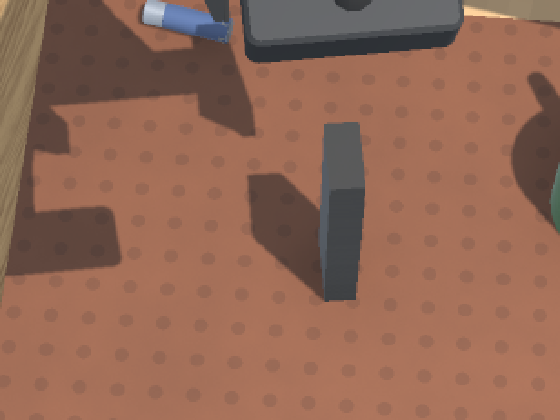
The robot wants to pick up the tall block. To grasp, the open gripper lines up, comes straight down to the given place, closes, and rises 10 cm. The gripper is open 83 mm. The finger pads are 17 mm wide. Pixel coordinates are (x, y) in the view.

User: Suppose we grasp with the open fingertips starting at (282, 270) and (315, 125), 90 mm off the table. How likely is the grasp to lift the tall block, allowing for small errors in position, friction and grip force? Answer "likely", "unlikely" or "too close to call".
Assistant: unlikely
